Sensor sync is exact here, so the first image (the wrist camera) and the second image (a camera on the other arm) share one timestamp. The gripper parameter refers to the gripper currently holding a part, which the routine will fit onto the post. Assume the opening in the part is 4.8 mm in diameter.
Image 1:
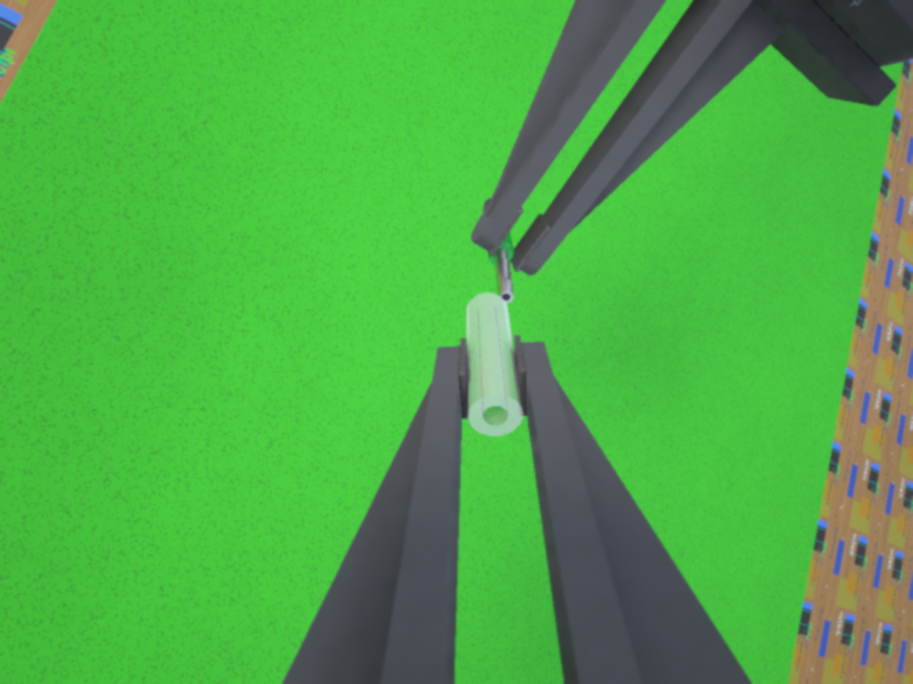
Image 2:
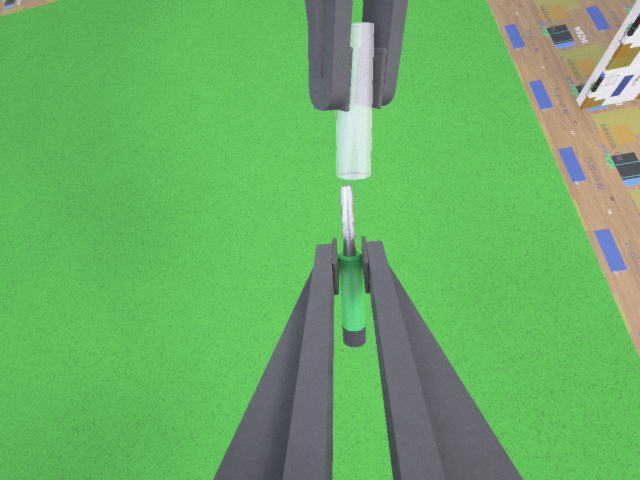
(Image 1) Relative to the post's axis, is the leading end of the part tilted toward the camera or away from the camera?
away

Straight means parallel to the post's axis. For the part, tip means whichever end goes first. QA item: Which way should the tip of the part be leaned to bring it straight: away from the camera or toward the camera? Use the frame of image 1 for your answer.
The tip should be leaned 5° toward the camera.

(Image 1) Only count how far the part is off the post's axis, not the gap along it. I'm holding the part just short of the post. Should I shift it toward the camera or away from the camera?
I should shift it toward the camera.

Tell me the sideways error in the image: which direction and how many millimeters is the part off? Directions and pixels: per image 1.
Left, 5 mm

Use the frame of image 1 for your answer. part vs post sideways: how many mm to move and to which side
5 mm, right
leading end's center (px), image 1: (486, 310)
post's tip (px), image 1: (506, 297)
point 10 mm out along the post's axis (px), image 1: (509, 320)
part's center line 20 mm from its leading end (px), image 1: (490, 355)
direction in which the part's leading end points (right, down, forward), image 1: [0.01, -0.54, 0.84]
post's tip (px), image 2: (345, 185)
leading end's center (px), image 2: (353, 175)
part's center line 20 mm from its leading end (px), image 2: (353, 106)
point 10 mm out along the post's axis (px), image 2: (343, 150)
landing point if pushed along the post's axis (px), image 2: (353, 181)
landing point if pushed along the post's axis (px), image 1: (486, 306)

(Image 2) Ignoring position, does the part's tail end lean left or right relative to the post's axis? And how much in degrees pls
3° right
